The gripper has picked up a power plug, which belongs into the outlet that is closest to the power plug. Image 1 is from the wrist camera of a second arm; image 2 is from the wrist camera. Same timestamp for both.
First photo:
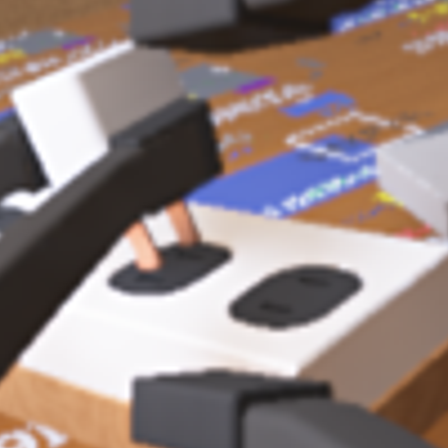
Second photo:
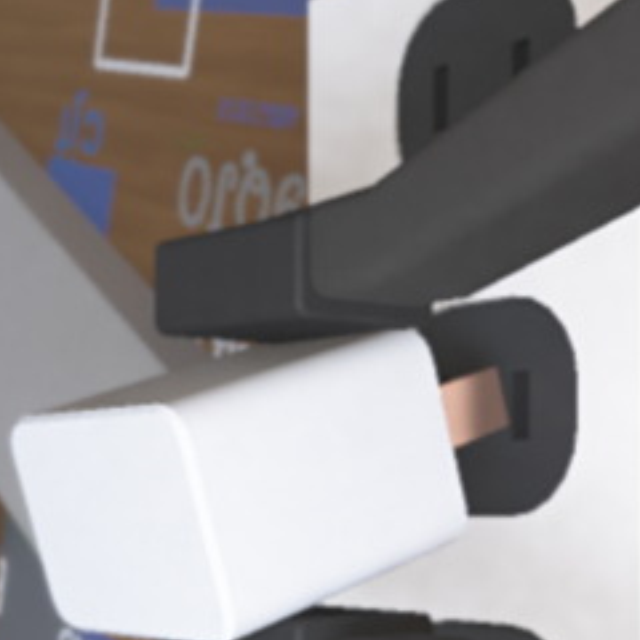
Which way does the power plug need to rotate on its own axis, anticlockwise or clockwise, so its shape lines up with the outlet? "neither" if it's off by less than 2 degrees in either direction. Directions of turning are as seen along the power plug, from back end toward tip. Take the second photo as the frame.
neither
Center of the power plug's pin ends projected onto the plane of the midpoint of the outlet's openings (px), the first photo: (175, 267)
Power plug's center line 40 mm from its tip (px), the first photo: (98, 87)
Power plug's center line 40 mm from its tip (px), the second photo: (162, 508)
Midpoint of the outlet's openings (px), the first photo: (170, 267)
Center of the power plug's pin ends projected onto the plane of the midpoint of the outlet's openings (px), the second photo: (476, 399)
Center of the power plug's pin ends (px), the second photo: (457, 398)
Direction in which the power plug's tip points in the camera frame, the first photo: [0.39, 0.90, 0.19]
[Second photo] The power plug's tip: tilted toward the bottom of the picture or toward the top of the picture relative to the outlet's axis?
Up
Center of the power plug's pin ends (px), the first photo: (173, 255)
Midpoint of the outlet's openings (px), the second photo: (479, 408)
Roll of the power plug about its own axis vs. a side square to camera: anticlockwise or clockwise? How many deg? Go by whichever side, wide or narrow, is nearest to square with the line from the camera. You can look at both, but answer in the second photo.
Clockwise, 11 degrees
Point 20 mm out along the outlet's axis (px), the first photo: (154, 183)
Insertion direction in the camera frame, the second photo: [0.81, 0.00, 0.59]
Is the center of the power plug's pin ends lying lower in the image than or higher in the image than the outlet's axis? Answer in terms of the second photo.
Higher
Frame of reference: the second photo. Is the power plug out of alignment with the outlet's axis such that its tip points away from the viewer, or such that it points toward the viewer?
Away
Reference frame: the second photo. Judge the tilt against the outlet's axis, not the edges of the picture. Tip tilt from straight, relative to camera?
3° away from the camera.
